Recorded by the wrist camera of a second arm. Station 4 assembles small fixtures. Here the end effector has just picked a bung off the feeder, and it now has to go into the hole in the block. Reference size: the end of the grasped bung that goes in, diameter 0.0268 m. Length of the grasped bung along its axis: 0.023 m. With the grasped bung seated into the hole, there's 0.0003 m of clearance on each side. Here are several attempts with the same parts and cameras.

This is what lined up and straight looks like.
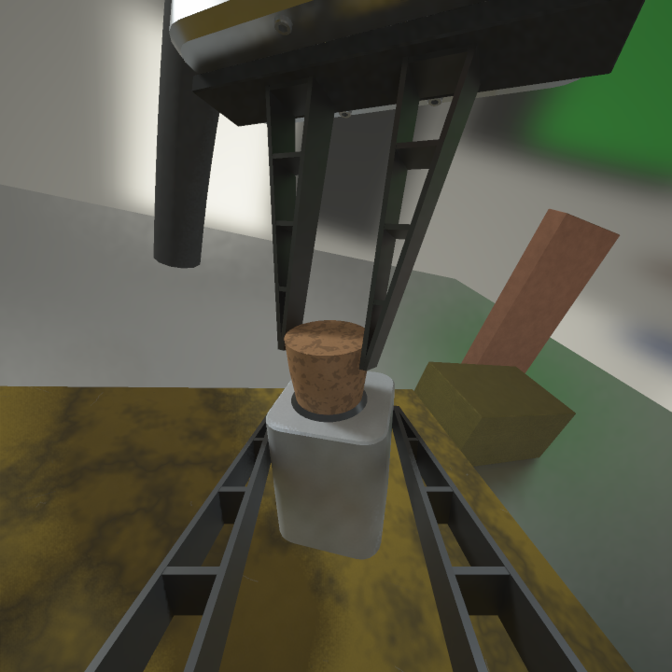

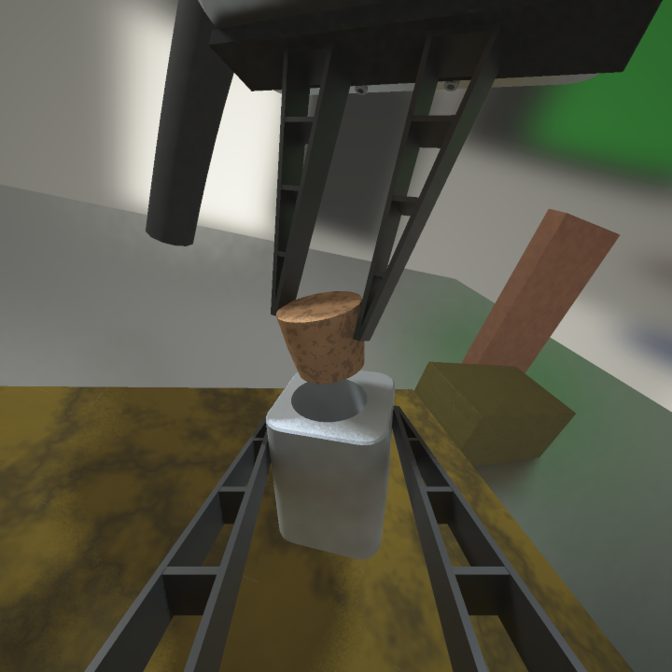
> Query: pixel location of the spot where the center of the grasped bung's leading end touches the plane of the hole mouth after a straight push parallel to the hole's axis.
x=332, y=392
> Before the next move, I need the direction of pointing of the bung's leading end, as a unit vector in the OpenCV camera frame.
[0.18, 0.90, 0.39]
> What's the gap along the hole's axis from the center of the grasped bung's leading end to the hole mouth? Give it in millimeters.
11 mm

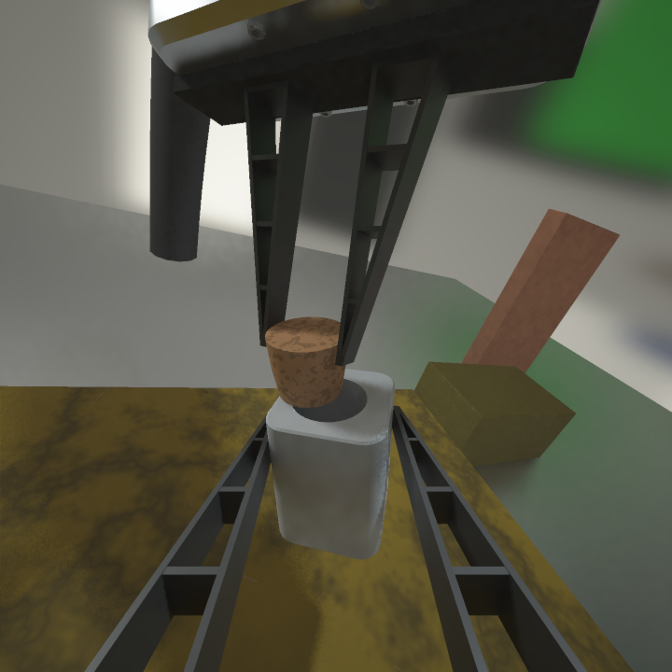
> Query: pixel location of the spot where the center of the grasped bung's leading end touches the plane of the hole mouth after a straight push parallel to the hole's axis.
x=310, y=389
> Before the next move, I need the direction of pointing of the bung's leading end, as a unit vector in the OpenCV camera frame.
[0.02, 0.91, 0.42]
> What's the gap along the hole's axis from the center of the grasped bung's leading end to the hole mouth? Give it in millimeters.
1 mm

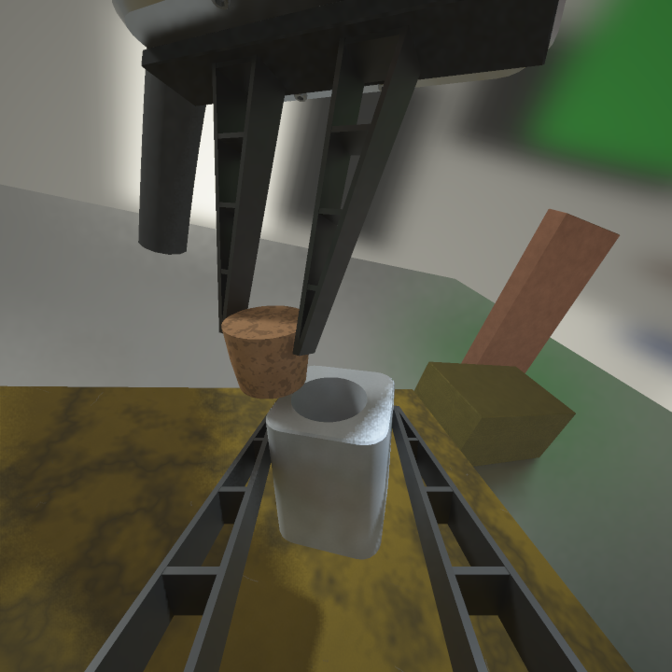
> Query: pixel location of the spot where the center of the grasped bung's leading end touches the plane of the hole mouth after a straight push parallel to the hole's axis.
x=274, y=394
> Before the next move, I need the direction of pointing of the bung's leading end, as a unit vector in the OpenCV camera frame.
[0.01, 0.91, 0.42]
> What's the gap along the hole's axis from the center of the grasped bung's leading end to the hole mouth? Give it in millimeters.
7 mm

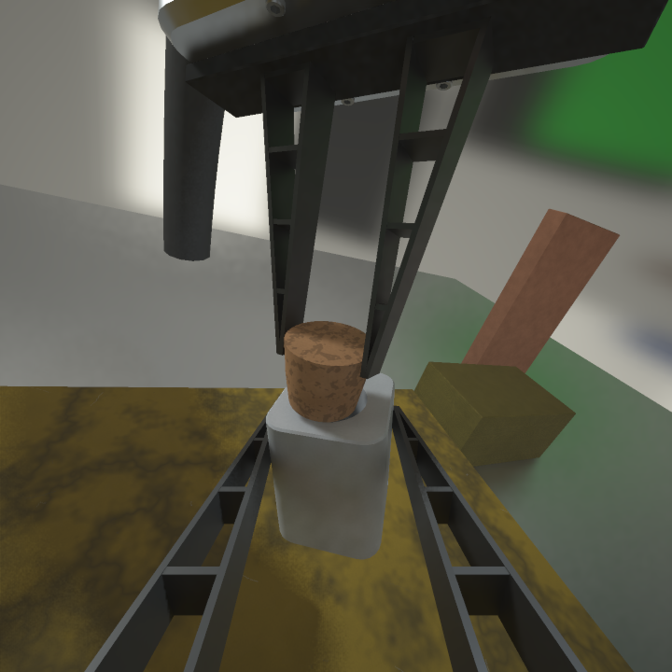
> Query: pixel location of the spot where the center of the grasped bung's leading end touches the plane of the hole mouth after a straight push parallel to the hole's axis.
x=323, y=403
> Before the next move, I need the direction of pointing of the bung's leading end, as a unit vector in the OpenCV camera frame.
[-0.11, 0.88, 0.45]
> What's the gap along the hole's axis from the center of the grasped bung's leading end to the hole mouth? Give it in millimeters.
2 mm

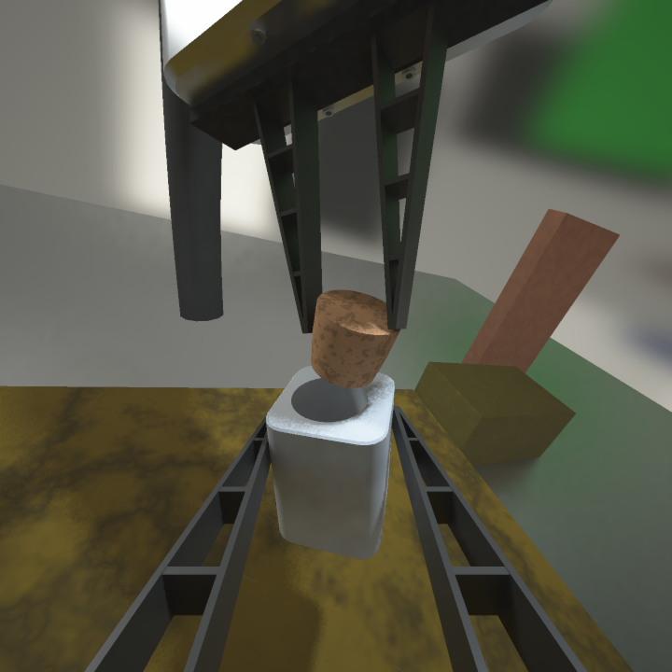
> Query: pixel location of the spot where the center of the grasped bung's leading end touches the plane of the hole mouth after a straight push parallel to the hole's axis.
x=343, y=391
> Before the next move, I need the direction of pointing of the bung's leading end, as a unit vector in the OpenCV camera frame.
[-0.23, 0.83, 0.51]
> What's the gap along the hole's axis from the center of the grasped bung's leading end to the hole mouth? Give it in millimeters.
11 mm

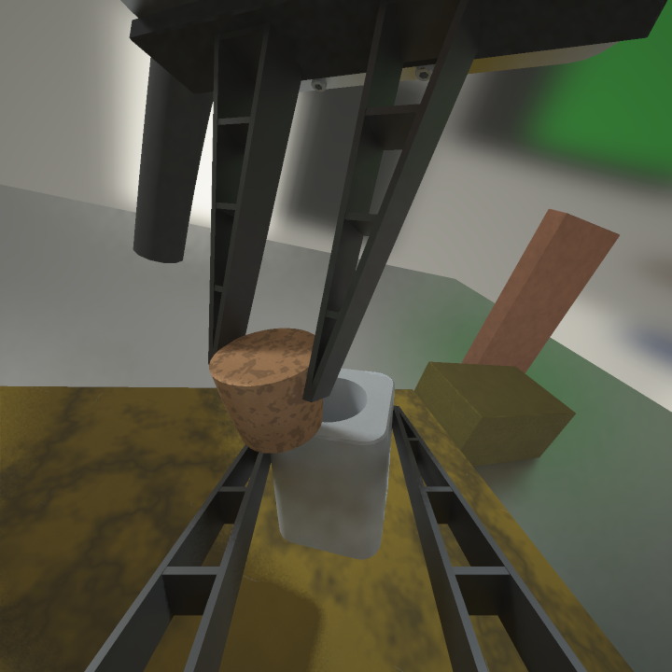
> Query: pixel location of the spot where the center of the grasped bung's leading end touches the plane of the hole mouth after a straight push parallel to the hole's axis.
x=283, y=440
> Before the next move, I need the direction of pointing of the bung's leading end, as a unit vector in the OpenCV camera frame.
[0.09, 0.89, 0.45]
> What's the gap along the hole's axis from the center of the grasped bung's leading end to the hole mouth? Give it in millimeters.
7 mm

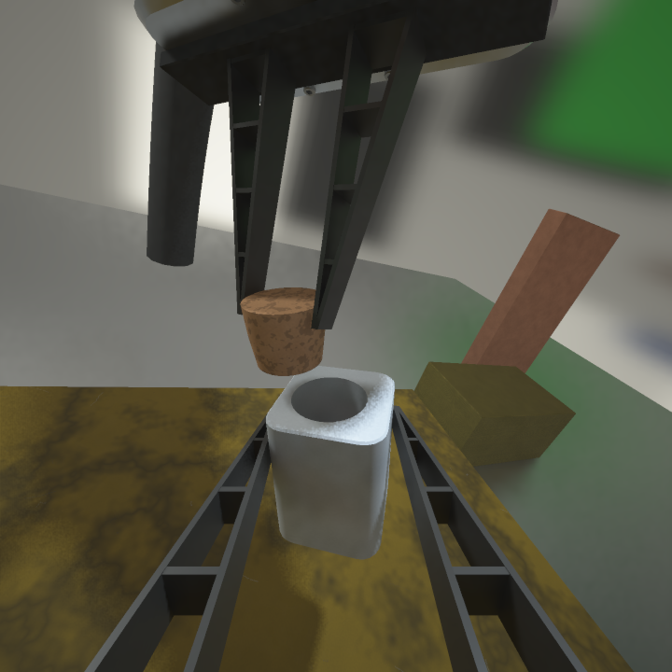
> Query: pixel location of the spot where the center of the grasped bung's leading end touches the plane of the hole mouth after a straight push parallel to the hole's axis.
x=292, y=386
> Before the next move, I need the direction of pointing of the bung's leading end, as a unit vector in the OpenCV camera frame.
[0.03, 0.91, 0.41]
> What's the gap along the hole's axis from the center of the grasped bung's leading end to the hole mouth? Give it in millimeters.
12 mm
